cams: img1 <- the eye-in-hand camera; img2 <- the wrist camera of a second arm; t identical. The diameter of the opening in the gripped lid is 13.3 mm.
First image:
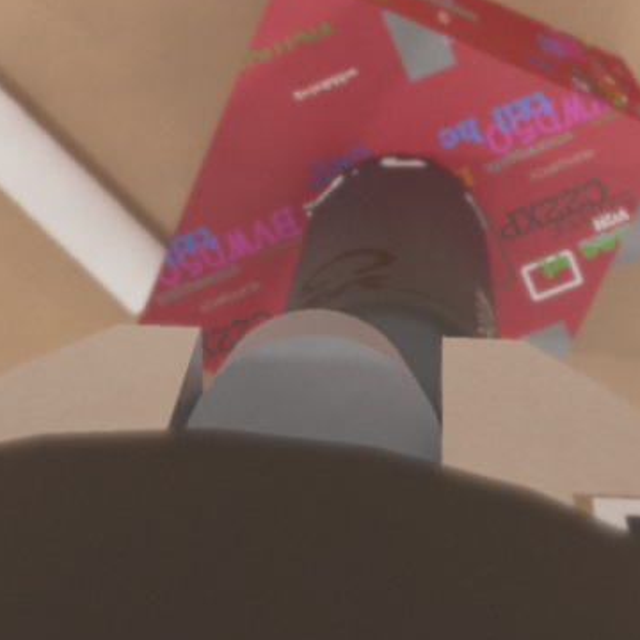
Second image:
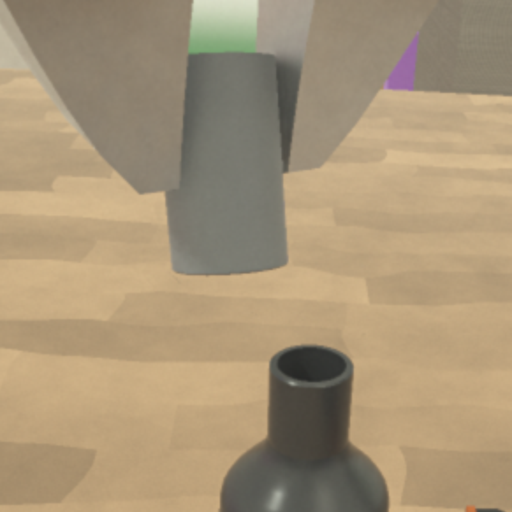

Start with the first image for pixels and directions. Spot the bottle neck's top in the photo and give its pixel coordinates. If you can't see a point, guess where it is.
(373, 518)
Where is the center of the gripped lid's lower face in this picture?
(314, 411)
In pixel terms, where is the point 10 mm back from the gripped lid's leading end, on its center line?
(314, 427)
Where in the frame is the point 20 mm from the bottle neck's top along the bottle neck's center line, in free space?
(363, 638)
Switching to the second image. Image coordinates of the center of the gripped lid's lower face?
(230, 266)
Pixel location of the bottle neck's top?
(311, 364)
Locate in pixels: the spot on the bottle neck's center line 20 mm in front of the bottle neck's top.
(318, 231)
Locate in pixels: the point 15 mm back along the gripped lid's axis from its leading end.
(222, 160)
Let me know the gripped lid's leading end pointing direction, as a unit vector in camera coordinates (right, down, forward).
[0.04, 0.97, 0.22]
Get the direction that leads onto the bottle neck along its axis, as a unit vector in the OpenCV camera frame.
[-0.07, 0.88, 0.47]
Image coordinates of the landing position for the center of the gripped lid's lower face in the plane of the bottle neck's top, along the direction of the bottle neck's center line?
(230, 329)
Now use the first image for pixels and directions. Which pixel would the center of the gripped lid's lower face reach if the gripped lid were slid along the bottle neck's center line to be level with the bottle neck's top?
(323, 365)
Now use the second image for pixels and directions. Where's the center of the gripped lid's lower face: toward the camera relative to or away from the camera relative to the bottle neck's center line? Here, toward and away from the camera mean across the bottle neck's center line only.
away
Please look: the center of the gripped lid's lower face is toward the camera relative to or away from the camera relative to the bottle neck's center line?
away
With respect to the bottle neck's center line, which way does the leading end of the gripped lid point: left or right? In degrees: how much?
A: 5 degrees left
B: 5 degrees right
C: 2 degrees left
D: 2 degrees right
B
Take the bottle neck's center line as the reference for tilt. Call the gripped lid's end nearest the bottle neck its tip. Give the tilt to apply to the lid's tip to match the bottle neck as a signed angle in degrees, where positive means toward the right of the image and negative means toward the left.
-5°
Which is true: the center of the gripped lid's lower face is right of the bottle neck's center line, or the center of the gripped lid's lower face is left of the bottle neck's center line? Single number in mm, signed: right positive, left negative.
-11.8
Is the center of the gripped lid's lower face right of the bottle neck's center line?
no
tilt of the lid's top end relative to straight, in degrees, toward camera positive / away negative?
-16°
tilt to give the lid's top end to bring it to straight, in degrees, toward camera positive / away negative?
+16°
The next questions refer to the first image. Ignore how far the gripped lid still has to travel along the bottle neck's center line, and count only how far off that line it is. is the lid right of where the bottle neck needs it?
no
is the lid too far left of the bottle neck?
yes
